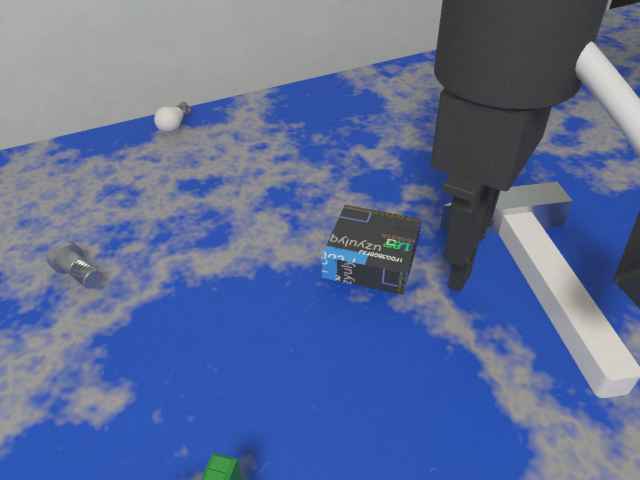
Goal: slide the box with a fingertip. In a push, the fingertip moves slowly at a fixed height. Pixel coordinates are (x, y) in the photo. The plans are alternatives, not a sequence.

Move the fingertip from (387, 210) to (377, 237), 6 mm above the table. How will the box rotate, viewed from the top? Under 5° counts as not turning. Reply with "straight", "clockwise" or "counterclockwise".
straight

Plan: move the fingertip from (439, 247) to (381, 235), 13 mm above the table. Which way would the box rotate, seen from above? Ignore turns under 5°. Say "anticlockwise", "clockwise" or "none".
anticlockwise

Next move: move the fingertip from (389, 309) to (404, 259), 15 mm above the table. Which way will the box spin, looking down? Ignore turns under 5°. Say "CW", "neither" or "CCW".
CCW
